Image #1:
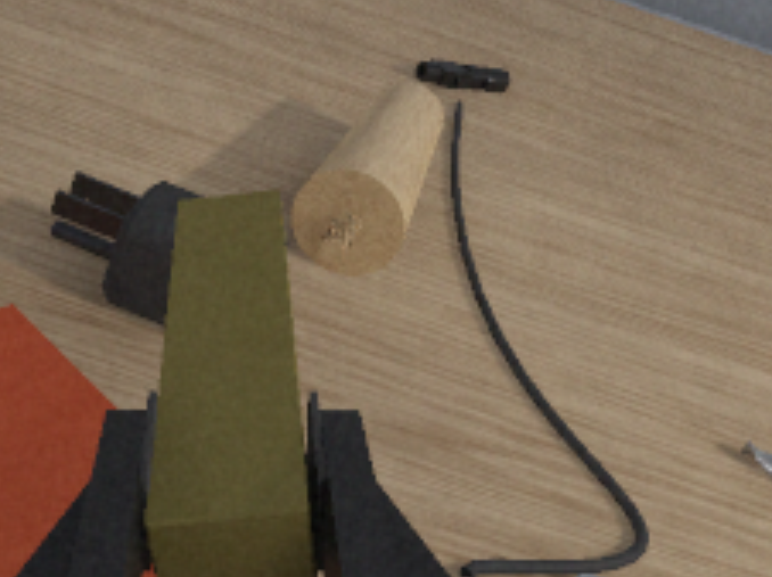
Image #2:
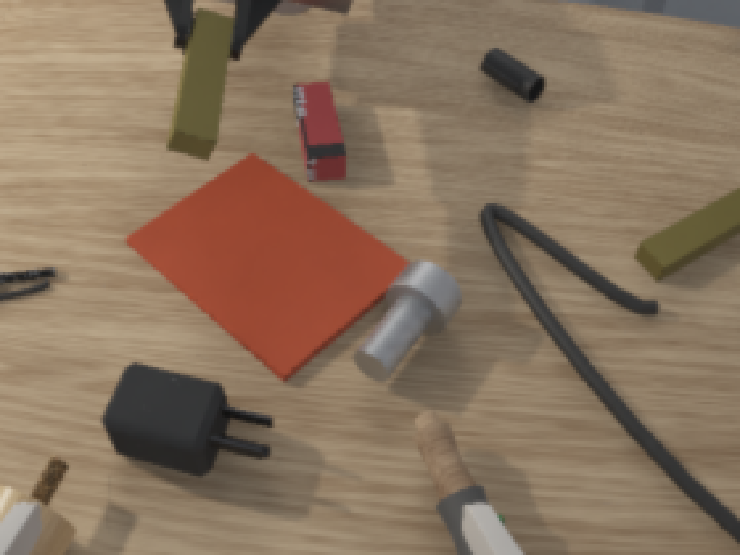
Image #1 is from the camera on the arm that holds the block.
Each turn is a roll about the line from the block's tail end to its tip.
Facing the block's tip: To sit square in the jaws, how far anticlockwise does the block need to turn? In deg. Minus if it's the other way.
+7
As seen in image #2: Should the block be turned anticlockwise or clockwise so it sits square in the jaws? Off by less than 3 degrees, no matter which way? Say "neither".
anticlockwise
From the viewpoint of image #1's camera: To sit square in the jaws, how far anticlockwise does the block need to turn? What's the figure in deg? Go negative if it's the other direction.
-7
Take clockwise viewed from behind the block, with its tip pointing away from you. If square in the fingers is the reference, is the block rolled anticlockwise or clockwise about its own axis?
anticlockwise
